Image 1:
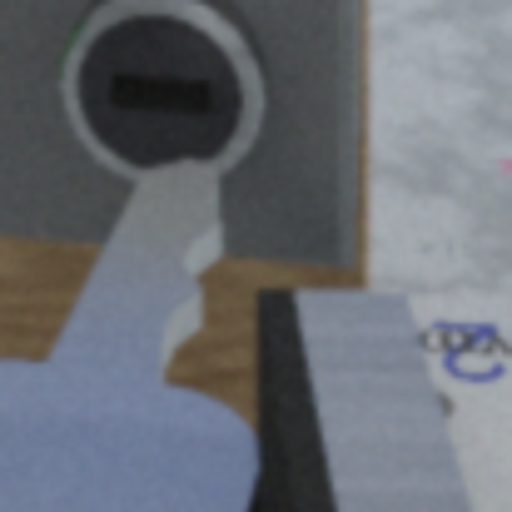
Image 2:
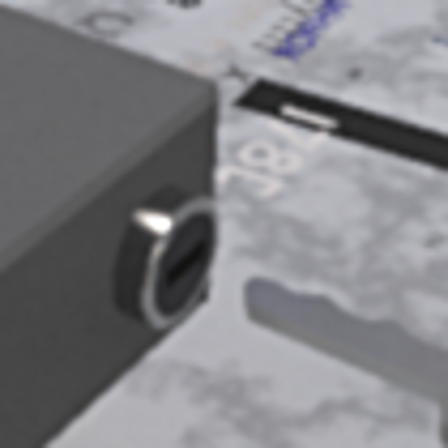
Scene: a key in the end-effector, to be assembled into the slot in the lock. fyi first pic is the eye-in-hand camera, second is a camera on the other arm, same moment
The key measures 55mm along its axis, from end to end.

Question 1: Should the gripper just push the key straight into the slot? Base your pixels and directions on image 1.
Not yet. Swing the key's back end 6° right, pivoting on its tip. Move the key 5.0 mm left and 2.4 mm toward the camera. Then guide it straight in.
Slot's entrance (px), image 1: [159, 93]
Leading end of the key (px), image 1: [202, 177]
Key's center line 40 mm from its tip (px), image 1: [74, 469]
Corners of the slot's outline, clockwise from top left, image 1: [108, 72], [210, 80], [210, 114], [109, 107]
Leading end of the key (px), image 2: [248, 288]
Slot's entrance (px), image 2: [184, 263]
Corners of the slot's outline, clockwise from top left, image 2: [166, 270], [204, 237], [203, 257], [165, 290]
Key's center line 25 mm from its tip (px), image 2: [414, 359]
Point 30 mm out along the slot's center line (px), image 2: [394, 349]
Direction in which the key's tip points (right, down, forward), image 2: [-0.81, -0.30, 0.50]
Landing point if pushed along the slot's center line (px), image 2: [202, 269]
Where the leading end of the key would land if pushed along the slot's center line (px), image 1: [210, 136]
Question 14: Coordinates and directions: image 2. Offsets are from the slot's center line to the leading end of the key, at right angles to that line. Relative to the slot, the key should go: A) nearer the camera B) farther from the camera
A
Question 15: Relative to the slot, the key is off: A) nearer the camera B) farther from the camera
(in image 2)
B
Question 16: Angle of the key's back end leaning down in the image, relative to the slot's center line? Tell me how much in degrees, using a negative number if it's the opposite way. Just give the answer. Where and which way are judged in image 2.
1
